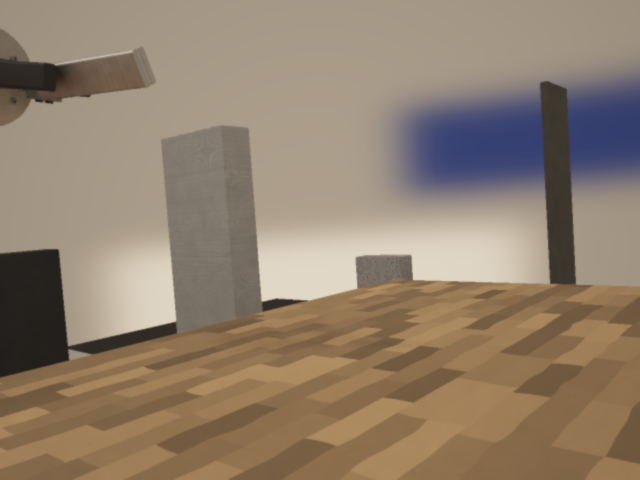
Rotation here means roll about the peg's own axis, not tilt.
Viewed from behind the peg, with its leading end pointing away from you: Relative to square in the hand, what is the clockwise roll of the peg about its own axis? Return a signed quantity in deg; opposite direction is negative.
27.4
